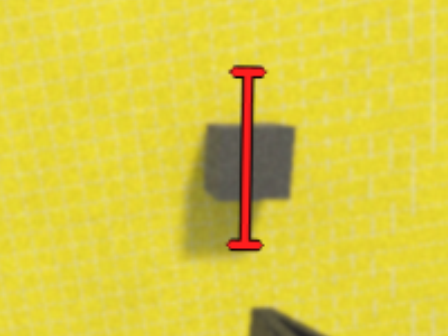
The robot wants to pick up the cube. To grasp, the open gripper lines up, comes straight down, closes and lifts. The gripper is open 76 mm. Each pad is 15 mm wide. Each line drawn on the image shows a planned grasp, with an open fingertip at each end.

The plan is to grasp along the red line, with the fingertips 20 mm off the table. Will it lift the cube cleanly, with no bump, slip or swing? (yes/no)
yes
